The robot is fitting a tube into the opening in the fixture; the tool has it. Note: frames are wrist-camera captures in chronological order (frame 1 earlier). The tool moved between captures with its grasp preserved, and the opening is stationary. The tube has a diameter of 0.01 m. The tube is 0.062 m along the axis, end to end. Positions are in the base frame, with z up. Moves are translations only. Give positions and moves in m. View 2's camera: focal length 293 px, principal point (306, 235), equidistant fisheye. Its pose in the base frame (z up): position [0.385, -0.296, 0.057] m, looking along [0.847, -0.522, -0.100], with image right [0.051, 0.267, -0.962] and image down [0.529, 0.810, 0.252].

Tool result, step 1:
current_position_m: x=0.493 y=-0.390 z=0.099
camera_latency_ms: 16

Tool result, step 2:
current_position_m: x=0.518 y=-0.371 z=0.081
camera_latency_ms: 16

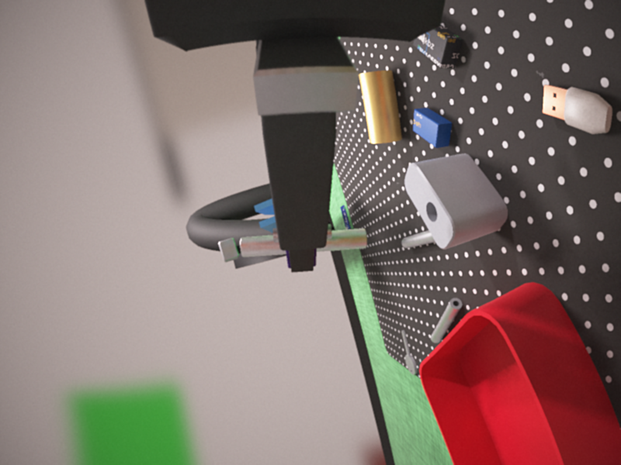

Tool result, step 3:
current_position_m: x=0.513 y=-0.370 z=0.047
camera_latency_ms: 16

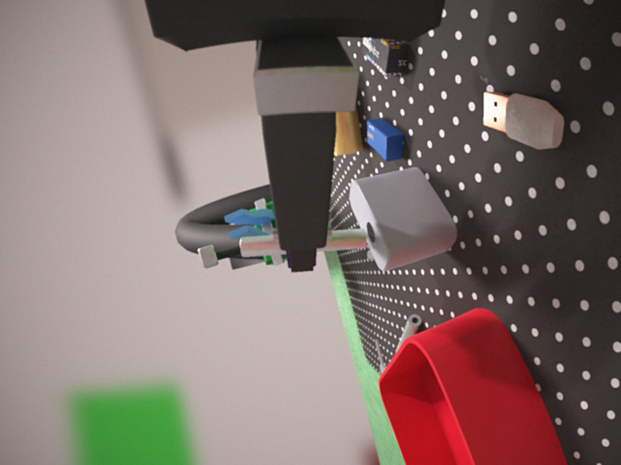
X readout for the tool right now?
0.513 m
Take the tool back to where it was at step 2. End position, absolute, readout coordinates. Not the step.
x=0.518 y=-0.371 z=0.081
